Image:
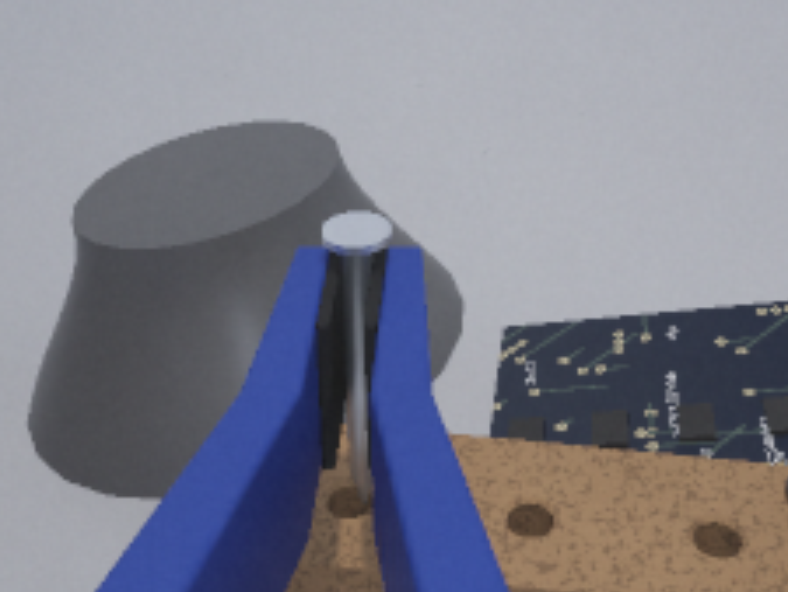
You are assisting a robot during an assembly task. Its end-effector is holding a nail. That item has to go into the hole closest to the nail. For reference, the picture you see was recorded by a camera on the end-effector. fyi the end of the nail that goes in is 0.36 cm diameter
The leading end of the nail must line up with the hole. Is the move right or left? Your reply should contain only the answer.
left

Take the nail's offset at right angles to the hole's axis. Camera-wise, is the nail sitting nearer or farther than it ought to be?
nearer

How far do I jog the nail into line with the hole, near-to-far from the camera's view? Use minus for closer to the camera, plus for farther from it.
+1.1 mm

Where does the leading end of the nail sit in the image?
(364, 502)

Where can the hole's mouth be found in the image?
(350, 498)

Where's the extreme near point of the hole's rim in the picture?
(350, 514)

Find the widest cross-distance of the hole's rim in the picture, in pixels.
47 px

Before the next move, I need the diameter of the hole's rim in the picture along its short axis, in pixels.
33 px

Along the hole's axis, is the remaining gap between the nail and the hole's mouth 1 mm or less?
yes

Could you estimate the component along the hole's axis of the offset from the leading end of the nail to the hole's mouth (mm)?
0.2 mm

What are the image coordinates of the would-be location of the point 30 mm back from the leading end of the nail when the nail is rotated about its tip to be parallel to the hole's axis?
(357, 285)

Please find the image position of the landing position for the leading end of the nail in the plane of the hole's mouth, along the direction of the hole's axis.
(364, 503)
